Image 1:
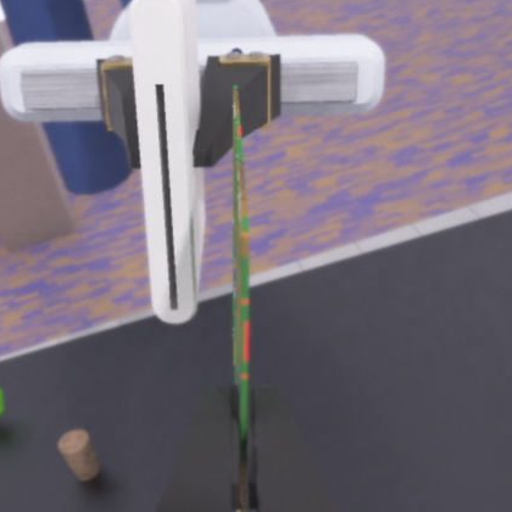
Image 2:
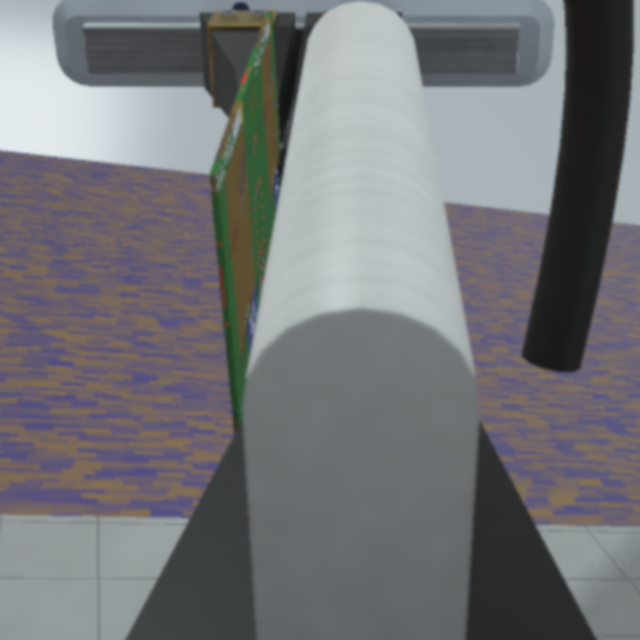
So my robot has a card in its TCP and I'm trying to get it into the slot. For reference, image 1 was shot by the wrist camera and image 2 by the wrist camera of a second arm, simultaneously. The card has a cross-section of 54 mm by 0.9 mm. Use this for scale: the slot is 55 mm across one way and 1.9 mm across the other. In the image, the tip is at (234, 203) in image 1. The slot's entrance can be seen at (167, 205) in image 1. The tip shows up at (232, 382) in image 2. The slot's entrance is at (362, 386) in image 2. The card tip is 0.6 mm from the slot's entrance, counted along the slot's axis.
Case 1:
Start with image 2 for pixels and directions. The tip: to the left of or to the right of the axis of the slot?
Left

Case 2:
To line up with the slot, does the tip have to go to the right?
Yes

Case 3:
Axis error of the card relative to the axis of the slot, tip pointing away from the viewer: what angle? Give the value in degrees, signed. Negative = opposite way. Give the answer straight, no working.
-1

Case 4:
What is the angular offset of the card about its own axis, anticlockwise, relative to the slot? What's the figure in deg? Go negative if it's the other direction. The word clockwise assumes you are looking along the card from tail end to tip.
-1

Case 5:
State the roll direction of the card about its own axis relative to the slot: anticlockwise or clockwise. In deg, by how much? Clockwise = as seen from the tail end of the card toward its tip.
Clockwise, 1°

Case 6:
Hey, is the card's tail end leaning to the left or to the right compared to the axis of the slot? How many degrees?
0°

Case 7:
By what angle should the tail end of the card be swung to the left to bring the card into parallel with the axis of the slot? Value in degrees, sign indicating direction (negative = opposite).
0

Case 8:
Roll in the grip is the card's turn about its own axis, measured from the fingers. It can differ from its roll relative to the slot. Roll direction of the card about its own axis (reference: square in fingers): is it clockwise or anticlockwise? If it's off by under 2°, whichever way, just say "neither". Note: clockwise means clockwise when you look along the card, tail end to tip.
neither
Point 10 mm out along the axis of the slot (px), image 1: (163, 219)
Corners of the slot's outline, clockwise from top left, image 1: (155, 86), (163, 86), (178, 308), (170, 308)
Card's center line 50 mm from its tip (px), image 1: (238, 302)
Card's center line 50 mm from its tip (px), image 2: (264, 217)
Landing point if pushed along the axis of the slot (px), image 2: (231, 385)
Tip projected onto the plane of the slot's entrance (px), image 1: (234, 202)
